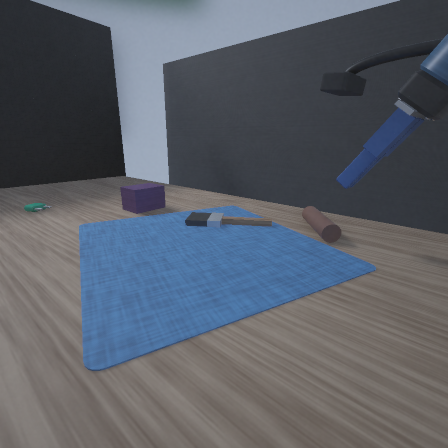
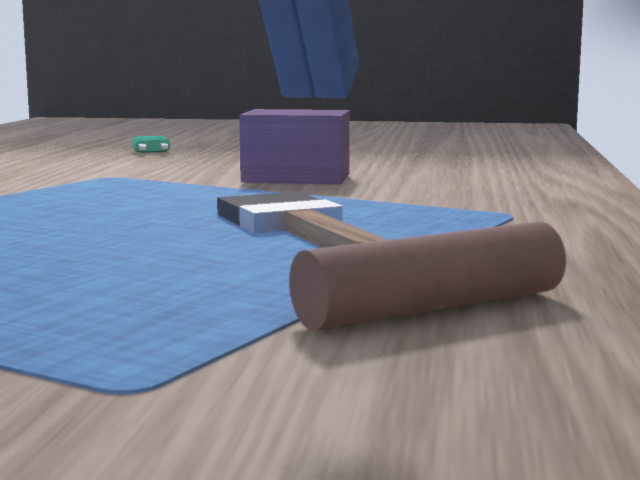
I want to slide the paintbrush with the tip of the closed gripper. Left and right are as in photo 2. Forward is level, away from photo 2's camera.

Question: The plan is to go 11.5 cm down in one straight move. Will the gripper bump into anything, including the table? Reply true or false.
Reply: true
